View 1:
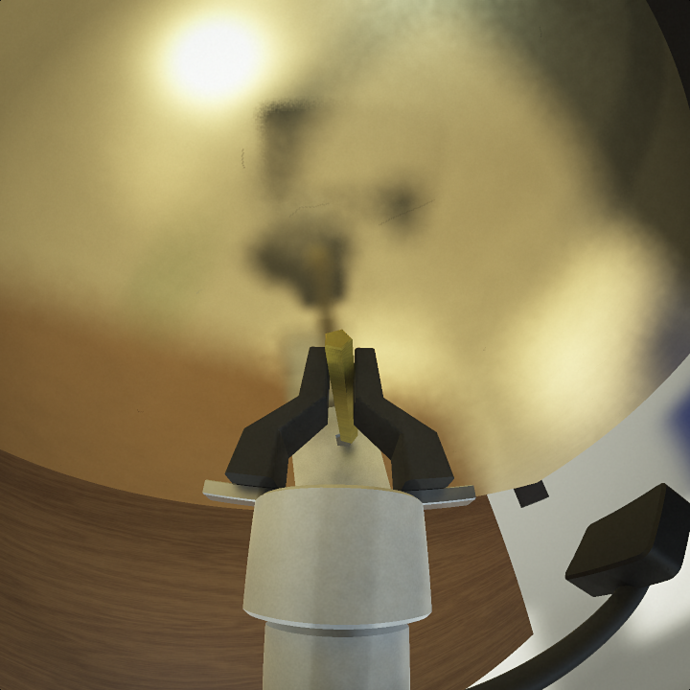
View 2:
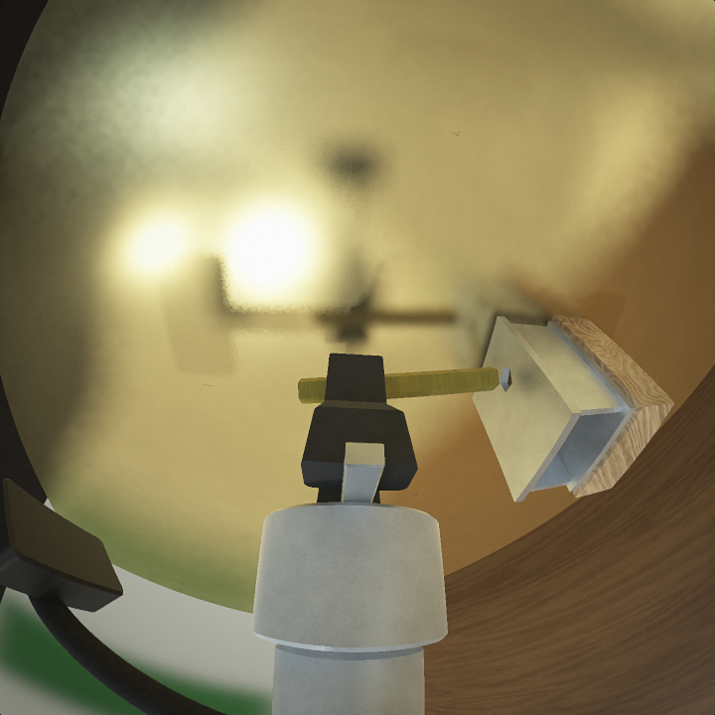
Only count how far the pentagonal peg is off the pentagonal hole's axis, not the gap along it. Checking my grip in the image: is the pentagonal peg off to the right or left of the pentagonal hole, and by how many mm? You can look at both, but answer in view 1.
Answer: Right, 2.8 mm
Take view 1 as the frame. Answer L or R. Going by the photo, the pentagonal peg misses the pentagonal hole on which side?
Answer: R
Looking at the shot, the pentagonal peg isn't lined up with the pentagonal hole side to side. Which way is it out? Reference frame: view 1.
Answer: Right
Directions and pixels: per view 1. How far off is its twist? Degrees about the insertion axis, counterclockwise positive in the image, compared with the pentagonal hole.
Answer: -11
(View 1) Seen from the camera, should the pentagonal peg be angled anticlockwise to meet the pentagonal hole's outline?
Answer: Yes
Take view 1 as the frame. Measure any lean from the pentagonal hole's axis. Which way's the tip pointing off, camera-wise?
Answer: Away from the camera.
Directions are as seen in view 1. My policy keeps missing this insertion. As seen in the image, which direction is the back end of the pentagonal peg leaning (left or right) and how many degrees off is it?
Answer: Left, 3 degrees
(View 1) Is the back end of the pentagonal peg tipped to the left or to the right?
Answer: left
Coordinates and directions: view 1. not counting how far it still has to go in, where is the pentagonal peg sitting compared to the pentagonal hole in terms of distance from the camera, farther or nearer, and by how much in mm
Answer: nearer, 1.9 mm
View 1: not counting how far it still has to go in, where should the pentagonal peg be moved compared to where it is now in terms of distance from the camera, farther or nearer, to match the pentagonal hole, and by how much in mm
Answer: farther, 1.9 mm
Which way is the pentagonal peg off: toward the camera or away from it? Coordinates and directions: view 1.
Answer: Toward the camera, 1.9 mm.
